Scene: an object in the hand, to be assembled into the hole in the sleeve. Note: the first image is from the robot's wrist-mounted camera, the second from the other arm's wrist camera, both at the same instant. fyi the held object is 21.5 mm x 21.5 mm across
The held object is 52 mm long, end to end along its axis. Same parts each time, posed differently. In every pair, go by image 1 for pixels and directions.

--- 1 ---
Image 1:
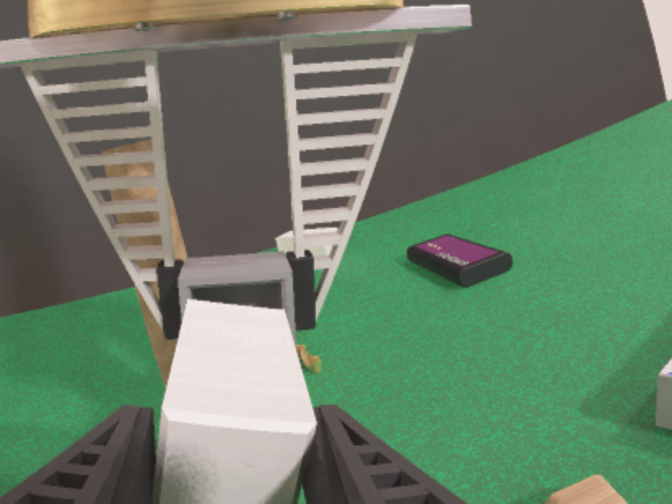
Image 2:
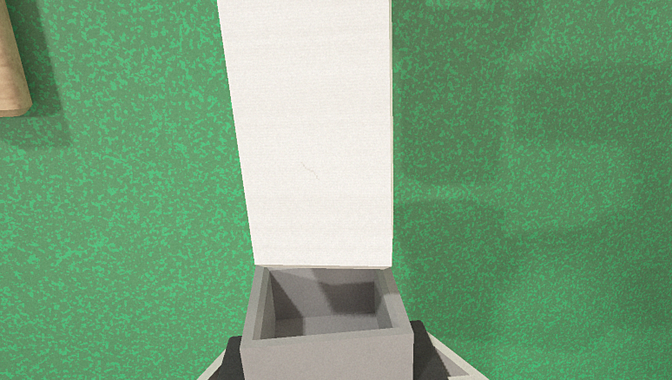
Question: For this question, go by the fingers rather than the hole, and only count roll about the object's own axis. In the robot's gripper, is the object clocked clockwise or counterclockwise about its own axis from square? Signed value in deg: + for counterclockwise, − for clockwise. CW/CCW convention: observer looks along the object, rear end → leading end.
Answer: -7
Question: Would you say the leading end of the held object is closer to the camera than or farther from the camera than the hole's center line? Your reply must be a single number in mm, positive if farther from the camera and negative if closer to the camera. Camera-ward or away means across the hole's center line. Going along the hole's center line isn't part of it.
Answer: 1
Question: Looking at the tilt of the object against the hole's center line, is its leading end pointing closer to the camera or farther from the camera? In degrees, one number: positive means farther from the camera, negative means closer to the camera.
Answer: -1
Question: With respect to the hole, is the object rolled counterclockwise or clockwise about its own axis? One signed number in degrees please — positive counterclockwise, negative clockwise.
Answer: -11

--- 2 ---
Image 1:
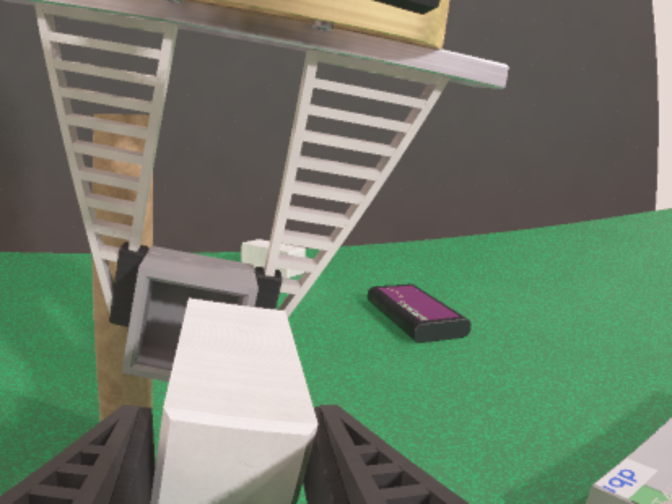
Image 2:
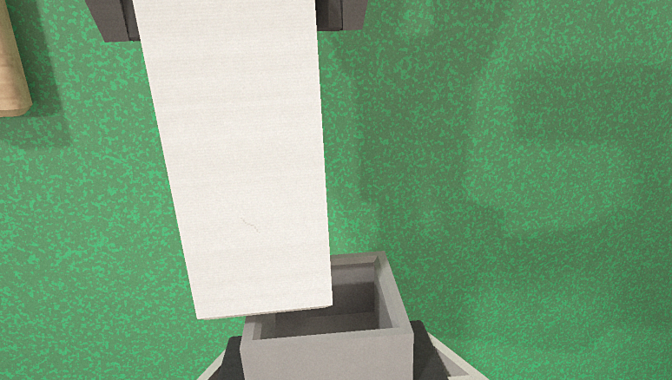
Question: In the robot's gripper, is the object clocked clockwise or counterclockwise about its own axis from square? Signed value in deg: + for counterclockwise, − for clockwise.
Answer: -8
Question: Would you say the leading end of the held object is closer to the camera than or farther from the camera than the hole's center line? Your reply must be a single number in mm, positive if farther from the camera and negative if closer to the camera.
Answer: 1
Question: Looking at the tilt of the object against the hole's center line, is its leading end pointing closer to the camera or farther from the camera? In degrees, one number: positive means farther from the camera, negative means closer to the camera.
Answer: 0
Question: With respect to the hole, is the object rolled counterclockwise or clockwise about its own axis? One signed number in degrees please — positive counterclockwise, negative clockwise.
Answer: 2
